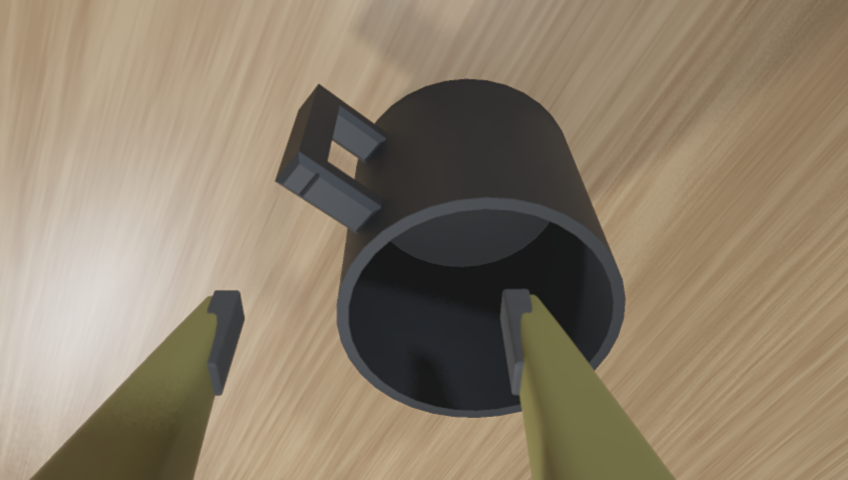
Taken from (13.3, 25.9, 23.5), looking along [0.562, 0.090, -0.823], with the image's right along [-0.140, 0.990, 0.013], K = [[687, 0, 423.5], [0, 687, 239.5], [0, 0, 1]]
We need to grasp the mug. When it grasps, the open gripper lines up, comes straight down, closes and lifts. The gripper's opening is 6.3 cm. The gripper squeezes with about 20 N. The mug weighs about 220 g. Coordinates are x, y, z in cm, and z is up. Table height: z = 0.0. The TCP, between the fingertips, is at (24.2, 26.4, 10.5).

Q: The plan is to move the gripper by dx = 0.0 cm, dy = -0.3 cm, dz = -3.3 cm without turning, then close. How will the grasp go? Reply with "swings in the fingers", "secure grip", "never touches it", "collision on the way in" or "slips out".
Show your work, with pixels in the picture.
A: Open fingertips: (257, 229) and (479, 229)
Their height above the table: 7.3 cm
Way in: clear.
The fingers overlap it by 1.0 cm from their tips.
Width at the pads: 1.0 cm
Once gripped, the pads press on it about 5° from head-on.
Weight: about 220 g
Center of mass: (456, 221), 3.4 cm horizontally from the middle of where it's gripped
The pads can hold that.
Answer: secure grip

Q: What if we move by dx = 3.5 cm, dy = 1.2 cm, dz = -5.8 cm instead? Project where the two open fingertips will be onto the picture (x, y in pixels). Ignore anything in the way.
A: (313, 277) and (496, 276)

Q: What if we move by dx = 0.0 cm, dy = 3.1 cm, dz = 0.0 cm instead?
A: (368, 316) and (621, 316)

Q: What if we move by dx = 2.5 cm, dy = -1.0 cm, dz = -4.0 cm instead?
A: (236, 279) and (439, 278)
